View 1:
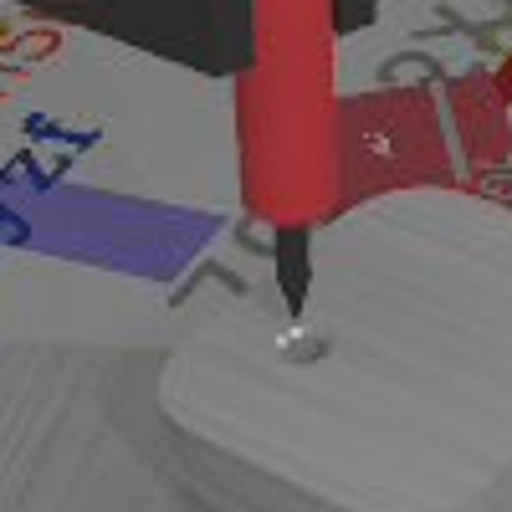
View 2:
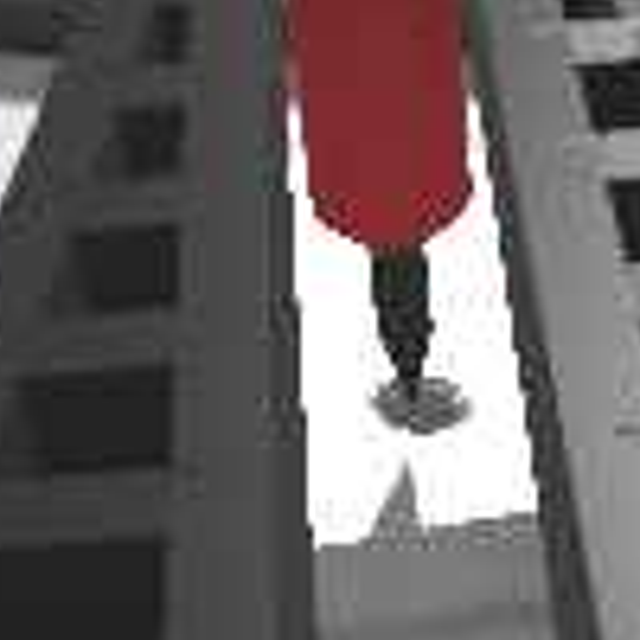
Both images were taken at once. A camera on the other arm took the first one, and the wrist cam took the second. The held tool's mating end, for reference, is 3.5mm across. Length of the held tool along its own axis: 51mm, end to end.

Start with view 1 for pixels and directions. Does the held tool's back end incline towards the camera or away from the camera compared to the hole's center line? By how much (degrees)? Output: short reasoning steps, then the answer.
Tip at (296, 319)
30 mm back along its center line: (282, 62)
If it were straight, that would be at (252, 75)
The difference has a component of 9.5 px away from the camera
At about 5.54 px/mm, that's 9.5 / 5.54 = 1.7 mm
Its back end leans asin(1.7 / 30) = 3° that way, so its tip points towards the camera
So: 3° away

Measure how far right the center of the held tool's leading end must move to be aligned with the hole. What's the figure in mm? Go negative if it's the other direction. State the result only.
0.3

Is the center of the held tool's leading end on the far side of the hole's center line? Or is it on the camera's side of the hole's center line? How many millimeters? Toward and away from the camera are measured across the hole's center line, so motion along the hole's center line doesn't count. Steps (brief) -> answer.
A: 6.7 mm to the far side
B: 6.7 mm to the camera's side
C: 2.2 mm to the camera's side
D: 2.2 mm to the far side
View 1: tip at (296, 319), hole at (303, 345)
View 2: tip at (412, 400), hole at (421, 403)
Let g be the gap along the axis, d the offset away from view 1's camera, and s the offset to the right in view 1
s ≈ -0.3 mm
In view 1 it looks 2.7 mm out along the axis: 0.78 g + 0.63 d = 2.7
In view 2 it looks 0.1 mm out along the axis: 0.8 g - 0.56 d + 0.23 s = 0.1
Solving: g = 1.7 mm, d = 2.2 mm
So: D

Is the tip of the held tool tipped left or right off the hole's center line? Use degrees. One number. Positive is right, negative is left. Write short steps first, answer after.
Tip at (296, 319)
30 mm back along its center line: (282, 62)
If it were straight, that would be at (252, 75)
The difference has a component of 31.9 px right
At about 10.65 px/mm, that's 31.9 / 10.65 = 3.0 mm
Its back end leans asin(3.0 / 30) = 6° that way, so its tip points left
So: -6

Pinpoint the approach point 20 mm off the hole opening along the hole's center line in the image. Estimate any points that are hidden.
(275, 187)

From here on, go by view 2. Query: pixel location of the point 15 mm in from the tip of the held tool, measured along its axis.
(391, 194)

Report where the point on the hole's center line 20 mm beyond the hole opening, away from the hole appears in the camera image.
(433, 126)

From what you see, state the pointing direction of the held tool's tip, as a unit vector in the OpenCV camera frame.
[0.12, 0.87, 0.47]

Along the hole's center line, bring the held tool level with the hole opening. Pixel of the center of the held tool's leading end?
(411, 423)

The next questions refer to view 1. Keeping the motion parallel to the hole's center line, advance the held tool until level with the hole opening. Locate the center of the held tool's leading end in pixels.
(298, 332)

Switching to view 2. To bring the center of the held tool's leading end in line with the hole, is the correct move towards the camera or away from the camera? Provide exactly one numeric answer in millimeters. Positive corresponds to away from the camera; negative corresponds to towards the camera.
2.1

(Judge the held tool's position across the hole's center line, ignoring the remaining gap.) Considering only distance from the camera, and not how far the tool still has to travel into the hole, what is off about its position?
It is too close to the camera

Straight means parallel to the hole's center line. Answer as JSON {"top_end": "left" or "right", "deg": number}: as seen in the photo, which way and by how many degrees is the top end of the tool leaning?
{"top_end": "left", "deg": 7}

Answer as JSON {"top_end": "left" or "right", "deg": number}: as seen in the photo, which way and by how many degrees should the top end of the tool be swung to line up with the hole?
{"top_end": "right", "deg": 7}
